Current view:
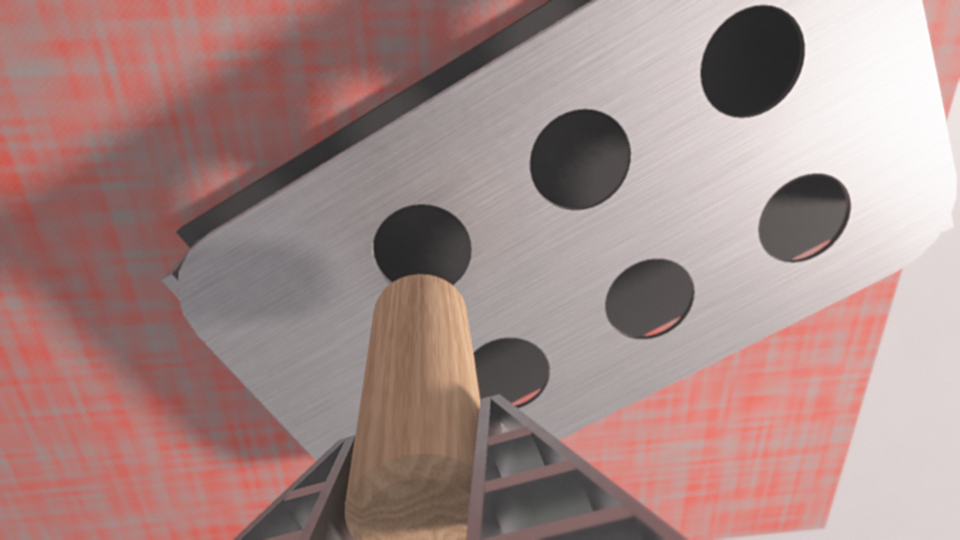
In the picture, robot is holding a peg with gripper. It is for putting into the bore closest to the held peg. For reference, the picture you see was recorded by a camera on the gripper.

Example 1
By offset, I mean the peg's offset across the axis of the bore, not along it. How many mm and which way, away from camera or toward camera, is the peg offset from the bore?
7 mm away from the camera.
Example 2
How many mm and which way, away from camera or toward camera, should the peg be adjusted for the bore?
7 mm toward the camera.
